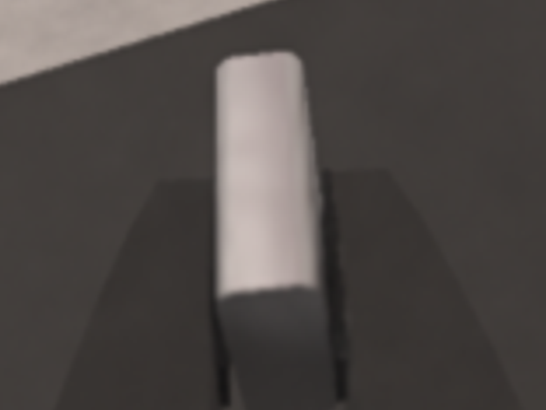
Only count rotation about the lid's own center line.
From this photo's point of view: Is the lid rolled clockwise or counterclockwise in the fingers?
Counterclockwise
